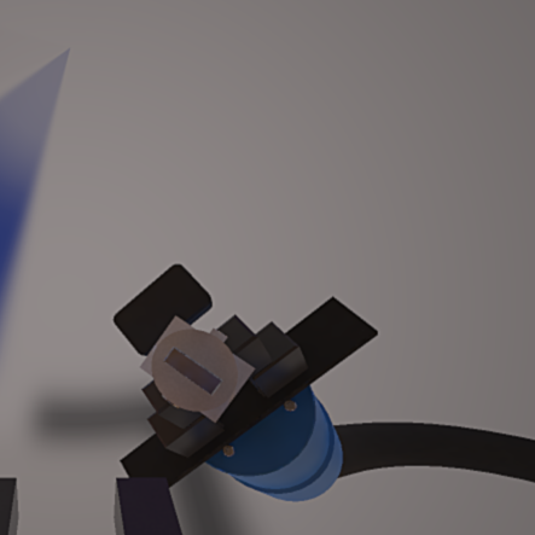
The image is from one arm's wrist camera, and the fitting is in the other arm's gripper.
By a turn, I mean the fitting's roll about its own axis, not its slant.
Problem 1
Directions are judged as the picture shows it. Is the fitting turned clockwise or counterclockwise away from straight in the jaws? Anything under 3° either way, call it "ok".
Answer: Counterclockwise
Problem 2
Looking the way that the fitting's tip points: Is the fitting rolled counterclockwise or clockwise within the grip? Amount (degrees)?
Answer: Clockwise, 15°
